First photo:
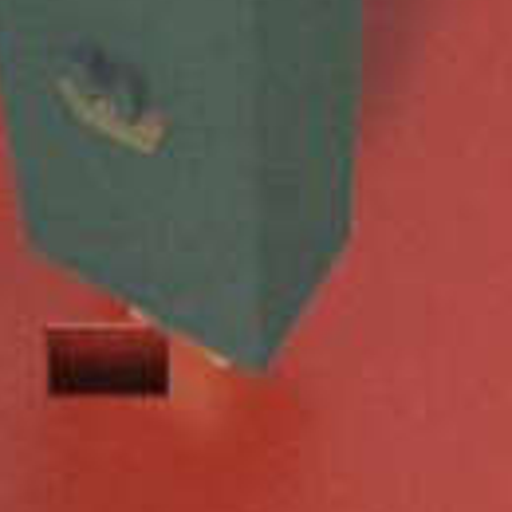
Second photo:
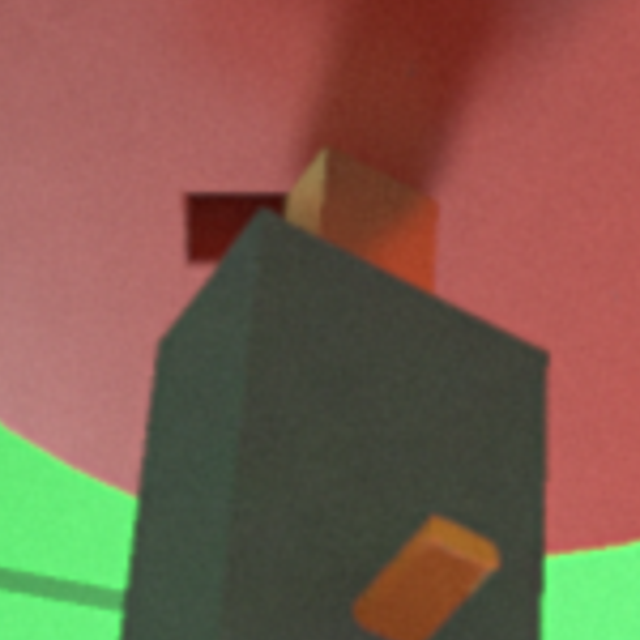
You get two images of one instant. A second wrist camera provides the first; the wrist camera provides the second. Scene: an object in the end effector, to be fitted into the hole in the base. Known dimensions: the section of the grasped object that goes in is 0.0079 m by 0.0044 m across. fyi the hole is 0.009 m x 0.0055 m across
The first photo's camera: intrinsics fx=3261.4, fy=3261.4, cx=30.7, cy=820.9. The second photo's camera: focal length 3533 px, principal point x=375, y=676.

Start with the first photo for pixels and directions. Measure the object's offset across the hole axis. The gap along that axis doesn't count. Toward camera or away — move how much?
3.1 mm toward the camera.
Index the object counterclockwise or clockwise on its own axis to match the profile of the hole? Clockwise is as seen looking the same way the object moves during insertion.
counterclockwise
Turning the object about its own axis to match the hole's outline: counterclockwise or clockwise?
counterclockwise
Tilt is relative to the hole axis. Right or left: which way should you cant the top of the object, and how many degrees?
Right, 3 degrees
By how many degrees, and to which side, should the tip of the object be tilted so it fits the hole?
3° to the left
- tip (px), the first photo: x=192, y=320
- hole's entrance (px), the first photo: x=107, y=360
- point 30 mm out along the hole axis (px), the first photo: x=104, y=178
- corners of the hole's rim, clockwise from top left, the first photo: x=46, y=325, x=169, y=325, x=169, y=395, x=45, y=395
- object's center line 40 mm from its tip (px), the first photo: x=175, y=63
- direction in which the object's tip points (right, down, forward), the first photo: [0.08, 0.25, 0.97]
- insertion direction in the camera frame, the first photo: [0.03, 0.26, 0.97]
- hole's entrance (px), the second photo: x=261, y=230
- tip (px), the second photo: x=364, y=195
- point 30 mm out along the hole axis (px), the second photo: x=249, y=582
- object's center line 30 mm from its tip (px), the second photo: x=337, y=551
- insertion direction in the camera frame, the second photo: [0.00, -0.73, 0.68]
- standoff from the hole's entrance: 0.3 mm
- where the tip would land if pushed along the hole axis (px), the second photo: x=364, y=191
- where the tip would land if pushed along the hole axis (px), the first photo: x=192, y=322
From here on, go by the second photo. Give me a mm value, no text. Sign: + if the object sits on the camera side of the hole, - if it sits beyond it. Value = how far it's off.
3.2
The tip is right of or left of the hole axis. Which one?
right
